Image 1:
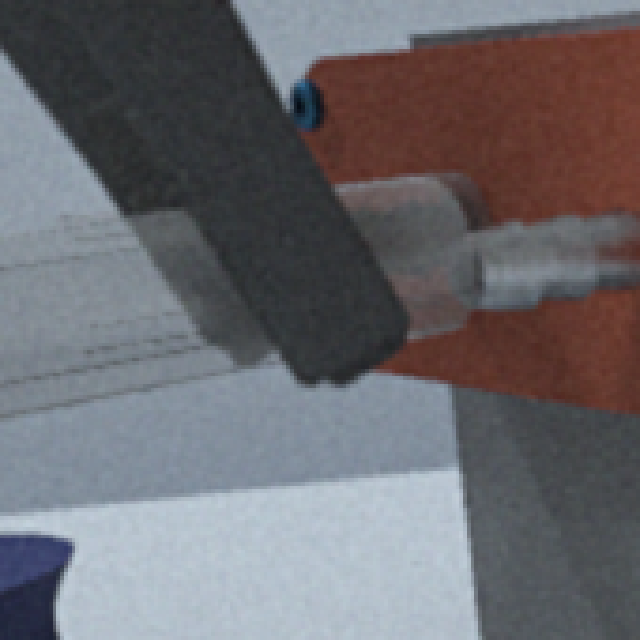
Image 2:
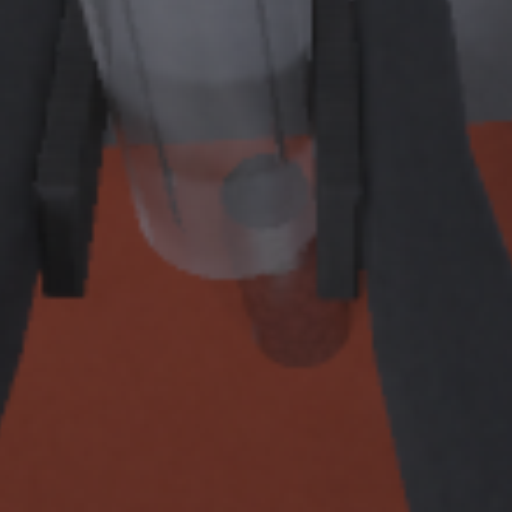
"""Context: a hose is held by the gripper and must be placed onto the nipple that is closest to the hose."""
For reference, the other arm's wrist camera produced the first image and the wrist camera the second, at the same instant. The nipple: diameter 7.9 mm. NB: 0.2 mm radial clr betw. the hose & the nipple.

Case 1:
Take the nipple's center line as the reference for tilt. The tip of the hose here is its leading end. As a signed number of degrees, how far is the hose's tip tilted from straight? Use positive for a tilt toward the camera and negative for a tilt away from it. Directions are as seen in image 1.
+2.8°
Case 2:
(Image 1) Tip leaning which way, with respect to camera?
Toward the camera.
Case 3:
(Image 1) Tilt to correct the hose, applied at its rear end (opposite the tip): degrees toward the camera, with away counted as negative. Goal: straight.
2.8°
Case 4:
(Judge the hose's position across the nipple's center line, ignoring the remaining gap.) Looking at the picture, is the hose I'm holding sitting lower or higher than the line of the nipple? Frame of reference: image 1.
higher
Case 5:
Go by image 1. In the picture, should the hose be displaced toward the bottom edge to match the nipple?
Yes
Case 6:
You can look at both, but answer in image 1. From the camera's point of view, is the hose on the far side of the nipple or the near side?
The near side
